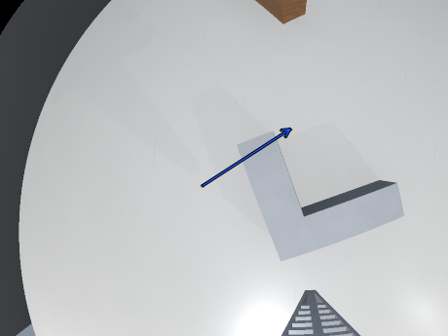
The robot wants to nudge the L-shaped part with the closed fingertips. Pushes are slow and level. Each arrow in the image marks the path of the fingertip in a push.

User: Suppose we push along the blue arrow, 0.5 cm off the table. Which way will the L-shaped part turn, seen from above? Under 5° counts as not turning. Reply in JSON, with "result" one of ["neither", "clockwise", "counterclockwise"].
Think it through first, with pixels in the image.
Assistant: The push goes from (202, 185) to (289, 129).
In the image, it goes mostly right.
The center of mass is at (312, 203).
The push's line passes above the center of mass.
Pushing right, above the center of mass, turns it clockwise.
Answer: {"result": "clockwise"}
